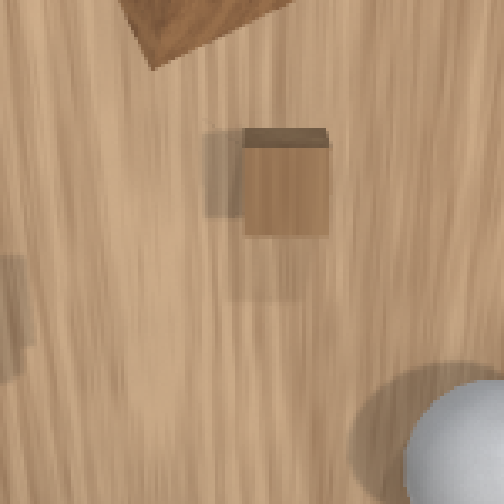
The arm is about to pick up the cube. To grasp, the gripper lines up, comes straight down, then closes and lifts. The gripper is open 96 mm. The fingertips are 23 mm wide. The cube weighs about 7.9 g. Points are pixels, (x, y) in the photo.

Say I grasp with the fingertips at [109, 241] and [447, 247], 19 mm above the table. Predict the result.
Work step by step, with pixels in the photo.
Way in: clear.
The fingers overlap it by 5 mm from their tips.
Width at the pads: 23 mm
Once gripped, the pads press on it head-on.
Weight: about 7.9 g
Center of mass: [285, 181], 9 mm horizontally from the middle of where it's gripped
The pads can hold that.
Answer: It's held firmly, and lifts cleanly.
